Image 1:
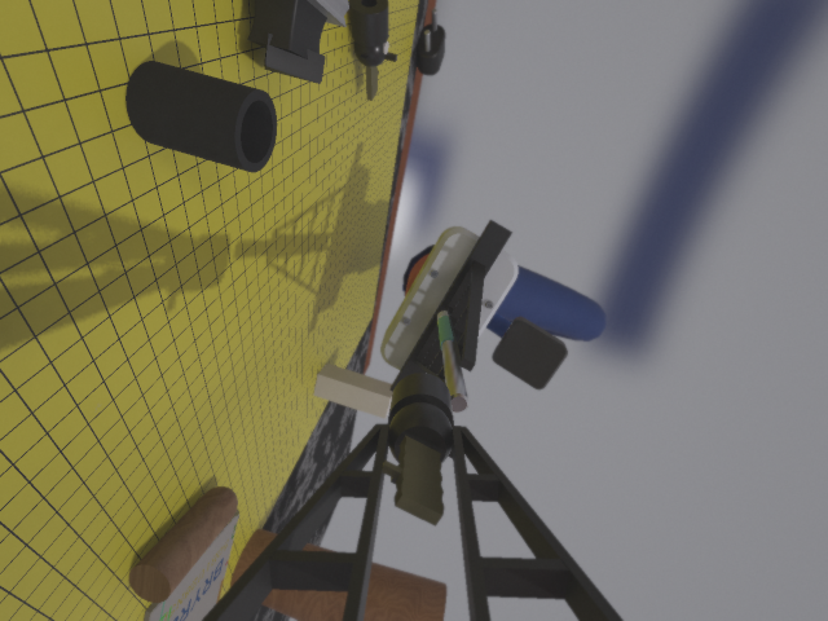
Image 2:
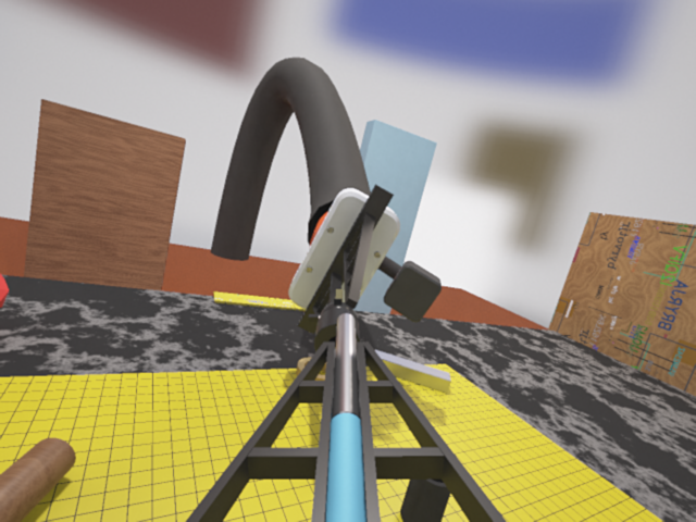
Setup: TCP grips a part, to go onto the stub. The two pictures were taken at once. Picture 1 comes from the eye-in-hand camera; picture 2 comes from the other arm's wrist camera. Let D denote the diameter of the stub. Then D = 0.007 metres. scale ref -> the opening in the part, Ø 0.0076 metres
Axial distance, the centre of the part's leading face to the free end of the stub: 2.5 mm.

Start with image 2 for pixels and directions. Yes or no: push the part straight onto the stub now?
No. Move the part 3.3 mm right and 12.1 mm toward the camera. Then slide it straight on.
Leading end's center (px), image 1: (421, 399)
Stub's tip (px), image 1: (458, 404)
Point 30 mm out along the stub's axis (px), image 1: (467, 458)
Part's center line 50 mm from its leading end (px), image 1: (419, 510)
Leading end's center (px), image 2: (337, 344)
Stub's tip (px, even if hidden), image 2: (346, 320)
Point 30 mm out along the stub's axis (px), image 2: (346, 292)
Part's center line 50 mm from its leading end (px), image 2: (339, 297)
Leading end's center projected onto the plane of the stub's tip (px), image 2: (337, 347)
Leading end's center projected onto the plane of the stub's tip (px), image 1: (421, 396)
